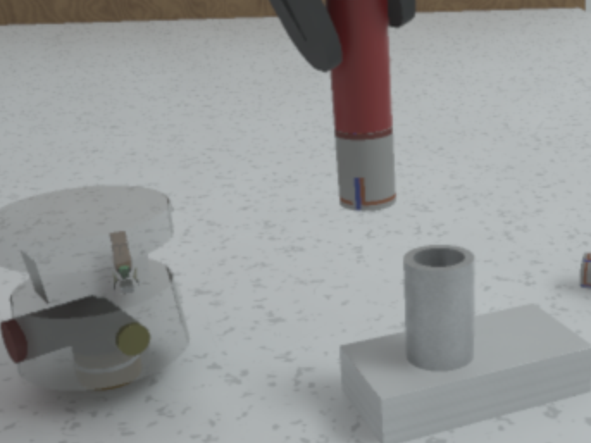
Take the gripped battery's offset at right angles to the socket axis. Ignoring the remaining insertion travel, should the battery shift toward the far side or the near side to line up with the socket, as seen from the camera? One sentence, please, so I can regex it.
It should shift toward the far side.
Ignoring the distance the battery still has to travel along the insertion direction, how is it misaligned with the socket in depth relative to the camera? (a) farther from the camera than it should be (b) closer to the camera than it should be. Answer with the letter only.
b
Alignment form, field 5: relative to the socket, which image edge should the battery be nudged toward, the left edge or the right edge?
Right edge
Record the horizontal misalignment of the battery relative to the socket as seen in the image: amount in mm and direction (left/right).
18.6 mm left
